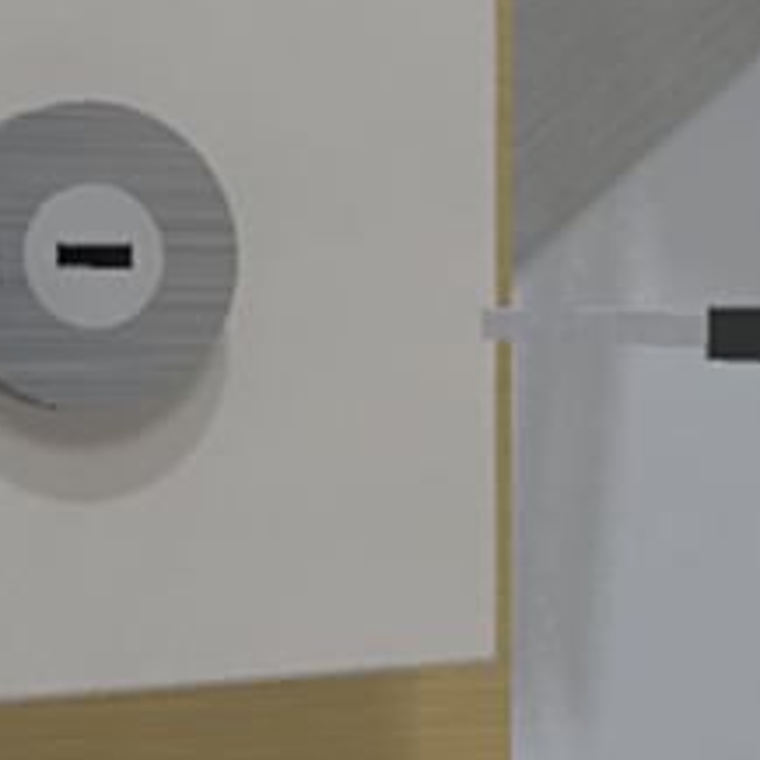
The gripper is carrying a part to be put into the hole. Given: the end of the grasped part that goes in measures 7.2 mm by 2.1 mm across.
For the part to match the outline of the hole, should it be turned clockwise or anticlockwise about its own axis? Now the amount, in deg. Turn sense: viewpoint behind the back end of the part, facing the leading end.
0°

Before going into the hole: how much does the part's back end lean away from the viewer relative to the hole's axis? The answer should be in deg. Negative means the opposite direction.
9

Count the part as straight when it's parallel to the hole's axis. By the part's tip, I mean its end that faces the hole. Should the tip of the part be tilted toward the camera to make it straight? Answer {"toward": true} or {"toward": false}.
{"toward": false}

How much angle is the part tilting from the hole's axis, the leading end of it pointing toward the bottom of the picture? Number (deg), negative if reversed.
-2

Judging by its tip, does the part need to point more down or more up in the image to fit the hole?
down

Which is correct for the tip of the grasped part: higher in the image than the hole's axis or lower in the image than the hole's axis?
lower

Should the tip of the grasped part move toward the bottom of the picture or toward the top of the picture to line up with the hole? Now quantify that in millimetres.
up, 6.9 mm

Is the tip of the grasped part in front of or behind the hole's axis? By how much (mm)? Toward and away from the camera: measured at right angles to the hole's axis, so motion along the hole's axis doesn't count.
behind, 9.2 mm

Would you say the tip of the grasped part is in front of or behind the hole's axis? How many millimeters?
behind, 9.2 mm
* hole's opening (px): (94, 256)
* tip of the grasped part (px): (495, 323)
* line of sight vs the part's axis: 39°
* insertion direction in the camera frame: [-0.50, 0.00, 0.87]
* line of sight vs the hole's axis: 20°
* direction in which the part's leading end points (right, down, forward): [-0.63, -0.02, 0.78]
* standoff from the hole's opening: 57.3 mm
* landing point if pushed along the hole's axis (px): (193, 326)
